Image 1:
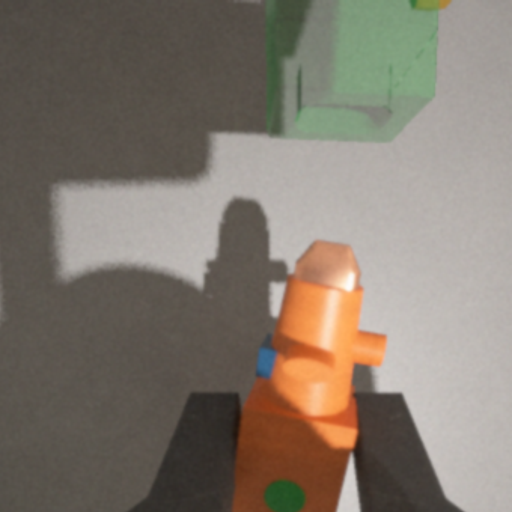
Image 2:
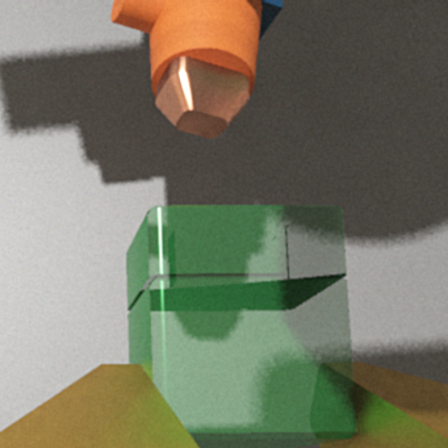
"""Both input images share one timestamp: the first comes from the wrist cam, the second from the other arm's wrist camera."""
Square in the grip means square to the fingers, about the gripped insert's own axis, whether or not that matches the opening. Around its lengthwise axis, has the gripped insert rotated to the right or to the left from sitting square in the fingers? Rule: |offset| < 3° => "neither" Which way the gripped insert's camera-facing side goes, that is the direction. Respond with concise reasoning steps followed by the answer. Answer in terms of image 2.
Across its leading end, its midline runs from (179, 118) to (222, 130)
Square in the fingers, that would run from (178, 119) to (224, 128)
So it's rolled about 6° to the right
So: right
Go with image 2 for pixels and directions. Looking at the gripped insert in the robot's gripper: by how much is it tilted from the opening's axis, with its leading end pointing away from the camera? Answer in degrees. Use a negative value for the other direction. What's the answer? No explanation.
-16
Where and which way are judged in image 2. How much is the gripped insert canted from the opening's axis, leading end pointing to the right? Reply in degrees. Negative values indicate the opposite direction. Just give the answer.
-3
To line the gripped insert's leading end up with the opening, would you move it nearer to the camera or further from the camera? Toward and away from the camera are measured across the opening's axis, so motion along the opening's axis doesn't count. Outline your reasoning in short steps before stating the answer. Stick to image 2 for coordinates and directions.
Image 2: leading end at (201, 124), opening at (225, 230)
Image 1: leading end at (332, 242), opening at (342, 120)
Let g be the gap along the axis, d the offset away from image 2's camera, and s the offset to the right in image 2
s ≈ -2.2 mm
In image 2 it looks 13.1 mm out along the axis: 0.95 g - 0.31 d = 13.1
In image 1 it looks 17.2 mm out along the axis: 0.93 g + 0.31 d - 0.18 s = 17.2
Solving: g = 15.9 mm, d = 6.5 mm
So: nearer
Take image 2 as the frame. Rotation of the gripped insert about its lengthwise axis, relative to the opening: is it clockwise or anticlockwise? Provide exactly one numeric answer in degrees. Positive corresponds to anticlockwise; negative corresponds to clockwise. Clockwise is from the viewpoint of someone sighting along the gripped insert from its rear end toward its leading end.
13
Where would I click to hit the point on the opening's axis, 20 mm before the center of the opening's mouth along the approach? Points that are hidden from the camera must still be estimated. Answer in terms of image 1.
(340, 265)
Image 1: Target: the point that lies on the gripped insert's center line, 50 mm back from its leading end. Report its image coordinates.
(285, 492)
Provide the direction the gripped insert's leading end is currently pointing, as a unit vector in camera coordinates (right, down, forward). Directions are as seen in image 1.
[0.15, -0.92, -0.37]
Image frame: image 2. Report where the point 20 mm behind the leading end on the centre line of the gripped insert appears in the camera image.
(204, 4)
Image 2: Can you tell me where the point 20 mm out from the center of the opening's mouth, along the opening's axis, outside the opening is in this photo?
(217, 62)
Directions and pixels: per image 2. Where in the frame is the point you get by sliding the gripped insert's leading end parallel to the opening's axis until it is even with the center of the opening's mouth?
(206, 249)
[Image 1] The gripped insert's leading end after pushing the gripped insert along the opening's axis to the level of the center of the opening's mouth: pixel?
(334, 138)
